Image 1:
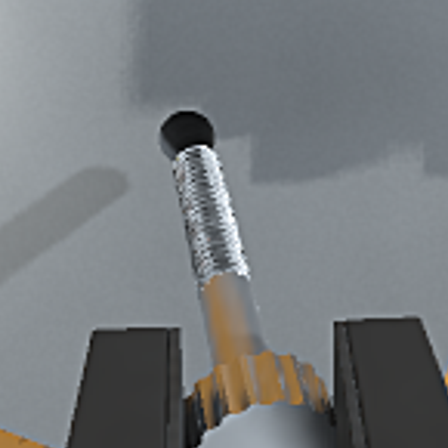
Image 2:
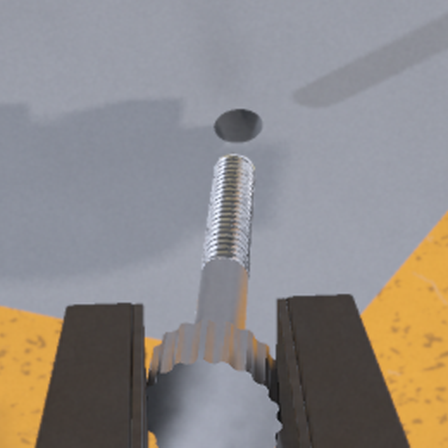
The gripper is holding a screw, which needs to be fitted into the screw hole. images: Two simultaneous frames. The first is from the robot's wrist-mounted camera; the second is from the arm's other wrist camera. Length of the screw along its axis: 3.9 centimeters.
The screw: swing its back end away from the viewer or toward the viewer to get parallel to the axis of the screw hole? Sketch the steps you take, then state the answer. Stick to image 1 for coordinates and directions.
Tip at [195, 164]
30 mm back along its center line: [244, 376]
If it were straight, that would be at [195, 309]
The difference has a component of 75.6 px away from the viewer
At about 10.06 px/mm, that's 75.6 / 10.06 = 7.5 mm
Its back end leans asin(7.5 / 30) = 14° that way, so its tip points toward the viewer
Answer: toward
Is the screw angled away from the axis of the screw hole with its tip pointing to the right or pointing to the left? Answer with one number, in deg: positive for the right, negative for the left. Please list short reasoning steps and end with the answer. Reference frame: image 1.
Tip at [195, 164]
30 mm back along its center line: [244, 376]
If it were straight, that would be at [195, 309]
The difference has a component of 50.1 px to the right
At about 10.35 px/mm, that's 50.1 / 10.35 = 4.8 mm
Its back end leans asin(4.8 / 30) = 9° that way, so its tip points to the left
Answer: -9
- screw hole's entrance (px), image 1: [186, 138]
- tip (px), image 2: [235, 170]
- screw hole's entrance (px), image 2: [238, 126]
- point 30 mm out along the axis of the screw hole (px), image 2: [260, 327]
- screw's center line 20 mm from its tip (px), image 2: [224, 277]
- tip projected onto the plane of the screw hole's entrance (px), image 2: [230, 126]
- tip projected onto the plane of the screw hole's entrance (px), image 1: [195, 137]
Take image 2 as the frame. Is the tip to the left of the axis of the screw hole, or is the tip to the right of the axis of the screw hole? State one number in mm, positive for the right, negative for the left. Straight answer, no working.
-1.1
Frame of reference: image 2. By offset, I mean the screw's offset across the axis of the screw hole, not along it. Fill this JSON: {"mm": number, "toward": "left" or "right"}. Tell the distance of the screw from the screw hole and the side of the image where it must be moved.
{"mm": 1.1, "toward": "right"}
